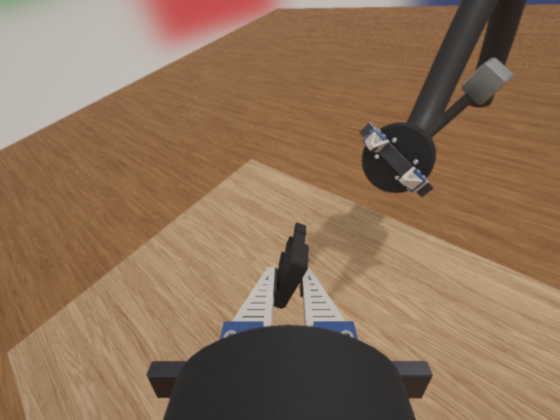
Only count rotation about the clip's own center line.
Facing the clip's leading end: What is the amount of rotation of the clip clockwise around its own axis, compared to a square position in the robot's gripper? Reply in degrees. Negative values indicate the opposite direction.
-21
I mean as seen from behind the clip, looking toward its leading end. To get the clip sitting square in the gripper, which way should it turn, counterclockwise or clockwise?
Counterclockwise
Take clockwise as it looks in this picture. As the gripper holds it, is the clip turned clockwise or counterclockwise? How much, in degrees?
21° clockwise
